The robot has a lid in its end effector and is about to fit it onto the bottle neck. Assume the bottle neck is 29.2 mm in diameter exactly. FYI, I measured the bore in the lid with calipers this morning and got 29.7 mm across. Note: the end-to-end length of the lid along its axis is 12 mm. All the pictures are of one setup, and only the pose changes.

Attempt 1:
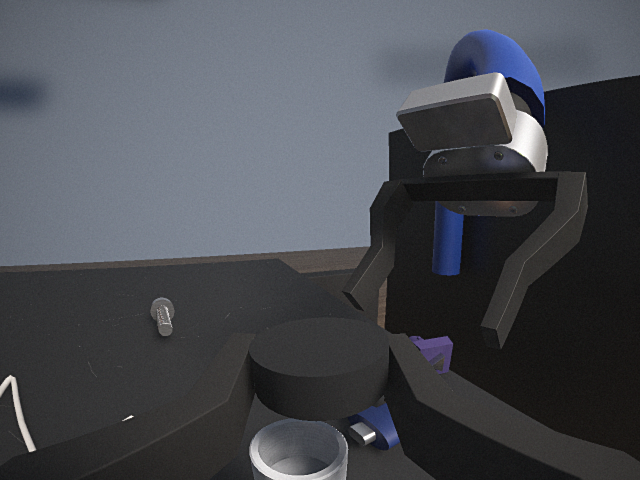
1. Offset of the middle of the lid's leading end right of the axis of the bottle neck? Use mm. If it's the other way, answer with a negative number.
6.6

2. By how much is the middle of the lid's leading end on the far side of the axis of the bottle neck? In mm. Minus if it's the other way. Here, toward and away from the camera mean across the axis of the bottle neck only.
-0.3

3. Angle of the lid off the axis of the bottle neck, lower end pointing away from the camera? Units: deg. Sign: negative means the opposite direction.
-1

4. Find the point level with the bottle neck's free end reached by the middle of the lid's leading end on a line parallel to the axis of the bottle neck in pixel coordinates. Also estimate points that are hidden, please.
(321, 446)

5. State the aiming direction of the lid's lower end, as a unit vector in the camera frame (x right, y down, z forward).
[0.05, 0.99, 0.10]

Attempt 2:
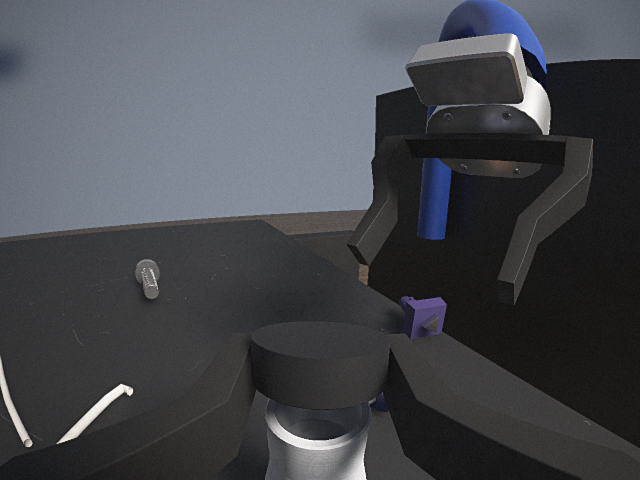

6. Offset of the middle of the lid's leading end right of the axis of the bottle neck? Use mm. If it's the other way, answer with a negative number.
0.0

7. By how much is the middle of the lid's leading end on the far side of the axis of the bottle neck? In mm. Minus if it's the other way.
0.1

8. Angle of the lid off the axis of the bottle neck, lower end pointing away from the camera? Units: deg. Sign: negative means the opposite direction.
-16

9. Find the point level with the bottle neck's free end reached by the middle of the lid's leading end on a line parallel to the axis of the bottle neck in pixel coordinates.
(318, 407)

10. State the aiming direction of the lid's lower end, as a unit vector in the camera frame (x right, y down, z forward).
[-0.03, 1.00, -0.04]

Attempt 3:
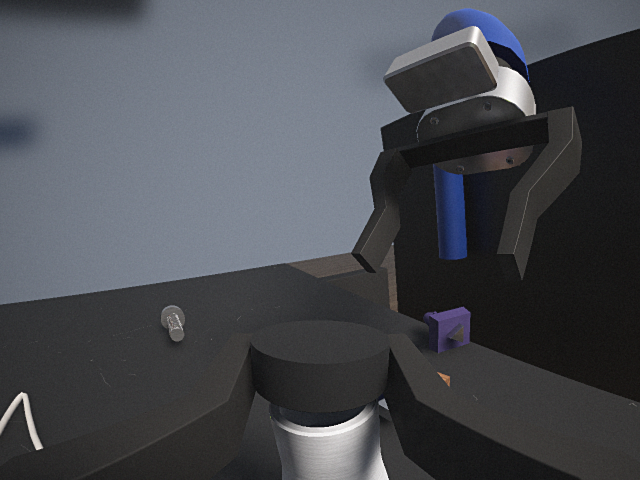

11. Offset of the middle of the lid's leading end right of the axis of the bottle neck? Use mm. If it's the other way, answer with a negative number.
-0.2

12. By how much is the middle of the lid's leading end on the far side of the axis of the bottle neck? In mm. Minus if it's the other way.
-0.2

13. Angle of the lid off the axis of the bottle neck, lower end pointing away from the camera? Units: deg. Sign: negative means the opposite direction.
-5

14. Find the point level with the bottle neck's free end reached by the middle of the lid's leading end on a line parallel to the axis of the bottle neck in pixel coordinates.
(322, 399)

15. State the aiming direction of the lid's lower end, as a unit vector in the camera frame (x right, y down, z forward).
[-0.01, 1.00, 0.00]

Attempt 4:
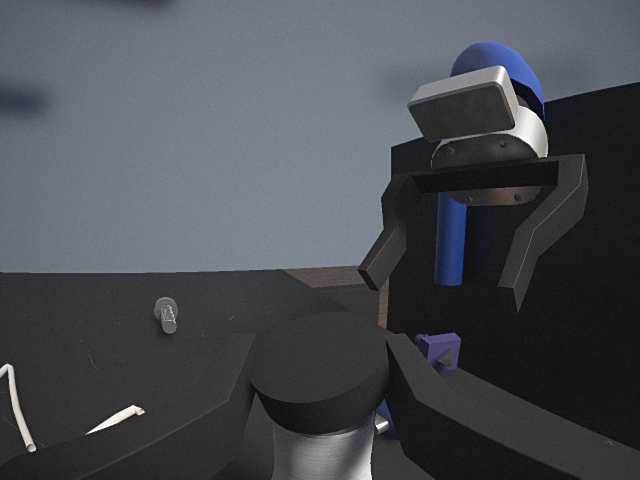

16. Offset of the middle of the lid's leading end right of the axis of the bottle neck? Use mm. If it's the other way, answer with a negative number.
0.2

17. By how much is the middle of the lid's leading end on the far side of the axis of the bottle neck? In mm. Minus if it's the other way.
-2.4

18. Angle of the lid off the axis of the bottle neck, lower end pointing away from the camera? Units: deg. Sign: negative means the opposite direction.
15

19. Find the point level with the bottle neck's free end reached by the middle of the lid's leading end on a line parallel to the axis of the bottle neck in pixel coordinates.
(324, 409)

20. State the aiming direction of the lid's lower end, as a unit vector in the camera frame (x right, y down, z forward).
[0.22, 0.93, 0.30]
